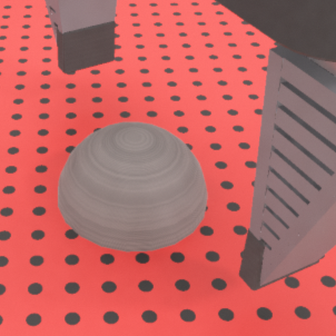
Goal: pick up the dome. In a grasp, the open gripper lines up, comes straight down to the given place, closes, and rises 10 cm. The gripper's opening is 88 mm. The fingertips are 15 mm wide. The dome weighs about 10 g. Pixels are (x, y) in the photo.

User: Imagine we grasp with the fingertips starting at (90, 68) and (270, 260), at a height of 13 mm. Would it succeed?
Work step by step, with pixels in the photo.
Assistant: Way in: clear.
The fingers overlap it by 7 mm from their tips.
They meet a corner or a slope.
That's too steep for friction to hold.
Answer: No
